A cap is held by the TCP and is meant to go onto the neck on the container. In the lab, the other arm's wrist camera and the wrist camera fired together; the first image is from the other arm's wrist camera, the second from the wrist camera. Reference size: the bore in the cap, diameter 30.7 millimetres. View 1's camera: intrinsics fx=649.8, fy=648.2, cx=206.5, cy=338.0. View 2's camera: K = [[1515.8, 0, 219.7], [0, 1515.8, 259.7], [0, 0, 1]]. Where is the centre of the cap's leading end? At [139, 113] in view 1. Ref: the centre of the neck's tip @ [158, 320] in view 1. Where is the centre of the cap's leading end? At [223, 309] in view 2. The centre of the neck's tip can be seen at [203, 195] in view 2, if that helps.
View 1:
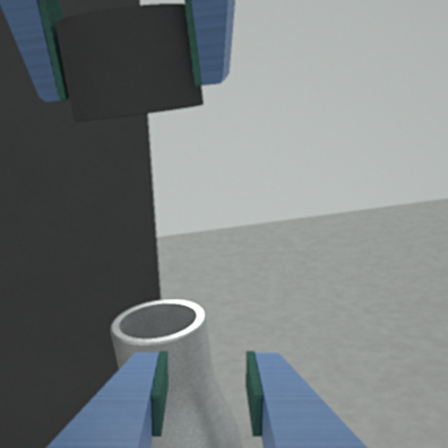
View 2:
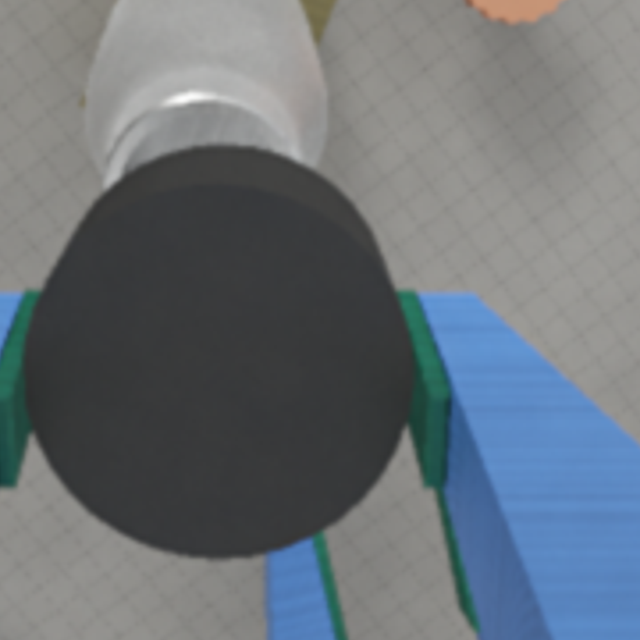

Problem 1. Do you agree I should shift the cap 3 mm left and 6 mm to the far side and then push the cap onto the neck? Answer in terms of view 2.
No. Swing the cap's tail end 7 degrees to the far side, pivoting on its leading end. Then make that move, and push it straight on.
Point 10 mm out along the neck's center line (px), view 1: [152, 290]
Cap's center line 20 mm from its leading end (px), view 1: [126, 31]
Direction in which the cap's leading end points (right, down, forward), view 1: [0.12, 0.93, 0.36]
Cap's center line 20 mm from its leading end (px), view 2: [218, 365]
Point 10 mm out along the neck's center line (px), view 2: [202, 216]
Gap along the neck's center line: 60 mm
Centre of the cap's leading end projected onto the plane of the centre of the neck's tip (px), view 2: [222, 156]
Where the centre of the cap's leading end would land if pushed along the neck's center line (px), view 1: [171, 311]
